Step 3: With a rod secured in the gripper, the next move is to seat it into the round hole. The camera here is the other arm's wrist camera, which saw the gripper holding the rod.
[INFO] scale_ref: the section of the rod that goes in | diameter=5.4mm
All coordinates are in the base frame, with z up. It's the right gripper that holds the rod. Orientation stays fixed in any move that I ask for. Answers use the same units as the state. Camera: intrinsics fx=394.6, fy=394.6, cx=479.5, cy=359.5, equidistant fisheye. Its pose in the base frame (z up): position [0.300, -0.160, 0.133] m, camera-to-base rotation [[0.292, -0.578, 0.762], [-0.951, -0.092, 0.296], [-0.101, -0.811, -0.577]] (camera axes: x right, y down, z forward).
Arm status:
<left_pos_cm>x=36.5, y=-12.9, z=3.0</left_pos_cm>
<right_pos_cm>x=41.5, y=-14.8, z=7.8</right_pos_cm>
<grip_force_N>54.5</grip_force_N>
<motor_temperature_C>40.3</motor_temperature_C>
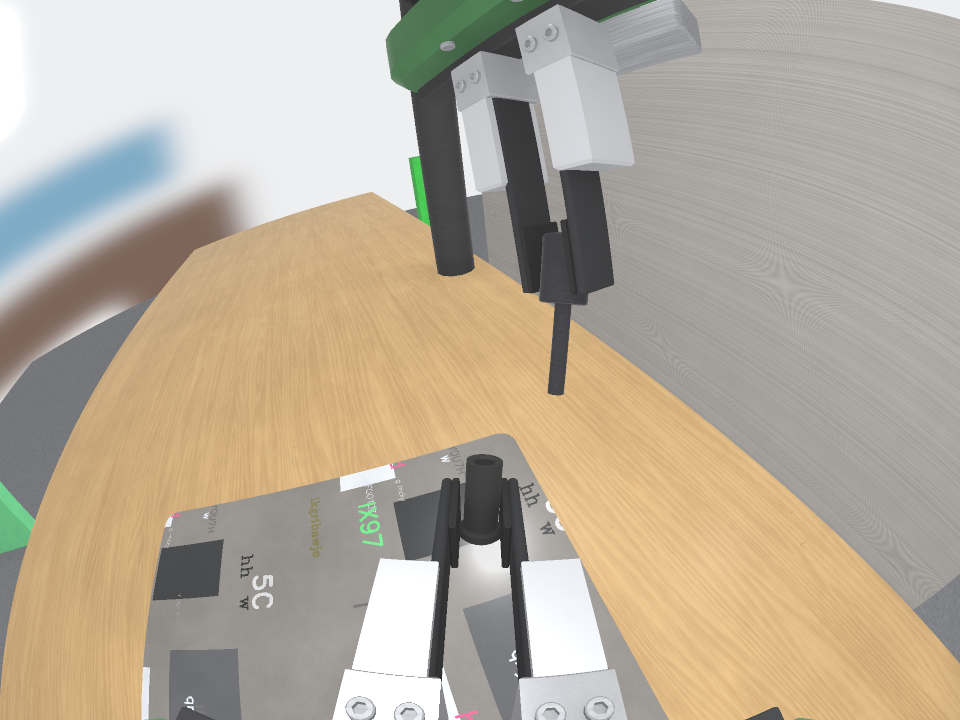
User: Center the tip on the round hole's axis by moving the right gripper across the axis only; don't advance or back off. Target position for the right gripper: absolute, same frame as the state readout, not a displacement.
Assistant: x=39.3, y=-13.3, z=9.1
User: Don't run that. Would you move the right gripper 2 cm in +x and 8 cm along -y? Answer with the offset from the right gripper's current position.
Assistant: x=2.0, y=-8.0, z=0.0
